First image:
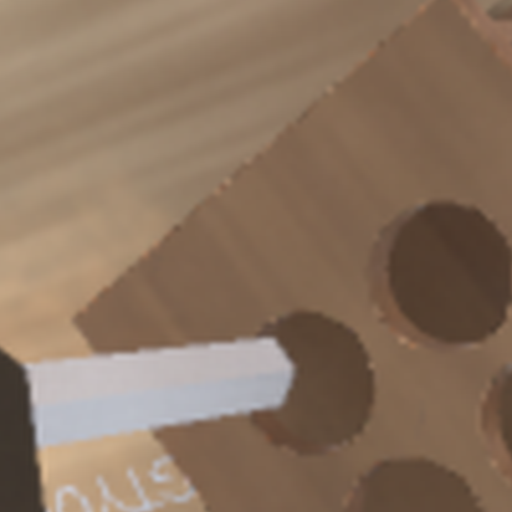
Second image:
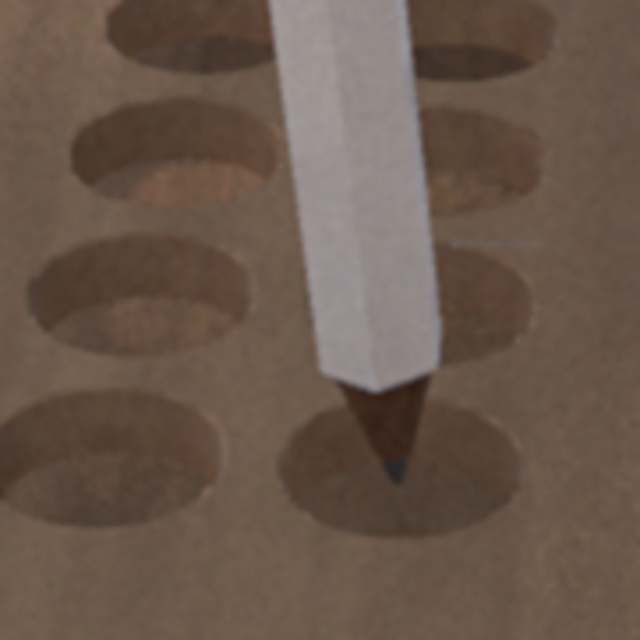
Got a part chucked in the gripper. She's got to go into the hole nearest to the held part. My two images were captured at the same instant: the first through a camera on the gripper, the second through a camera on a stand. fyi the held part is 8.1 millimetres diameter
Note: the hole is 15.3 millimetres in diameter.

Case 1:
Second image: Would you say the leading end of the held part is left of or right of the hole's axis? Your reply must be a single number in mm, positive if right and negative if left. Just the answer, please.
0

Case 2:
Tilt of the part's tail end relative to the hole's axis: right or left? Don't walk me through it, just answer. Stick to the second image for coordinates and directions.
left

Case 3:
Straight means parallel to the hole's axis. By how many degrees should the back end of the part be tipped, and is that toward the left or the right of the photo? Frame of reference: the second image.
5°, toward the right.

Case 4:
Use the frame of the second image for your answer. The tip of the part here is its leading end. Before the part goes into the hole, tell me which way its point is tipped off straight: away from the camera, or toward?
Away

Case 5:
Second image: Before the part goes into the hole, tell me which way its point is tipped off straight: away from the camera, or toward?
Away

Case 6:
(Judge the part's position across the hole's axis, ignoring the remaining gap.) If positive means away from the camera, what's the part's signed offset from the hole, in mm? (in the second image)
-2 mm

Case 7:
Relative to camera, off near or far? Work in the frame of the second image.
Near
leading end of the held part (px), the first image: (295, 368)
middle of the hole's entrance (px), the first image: (305, 383)
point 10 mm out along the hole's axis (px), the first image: (266, 398)
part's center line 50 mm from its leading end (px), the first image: (79, 398)
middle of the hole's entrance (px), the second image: (401, 464)
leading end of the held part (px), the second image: (397, 480)
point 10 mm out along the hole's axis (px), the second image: (400, 330)
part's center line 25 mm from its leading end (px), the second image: (355, 139)
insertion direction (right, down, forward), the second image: [-0.01, 0.77, 0.63]
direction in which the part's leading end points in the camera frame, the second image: [0.08, 0.74, 0.67]
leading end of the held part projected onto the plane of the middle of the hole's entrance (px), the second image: (397, 483)
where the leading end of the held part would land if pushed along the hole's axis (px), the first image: (295, 368)
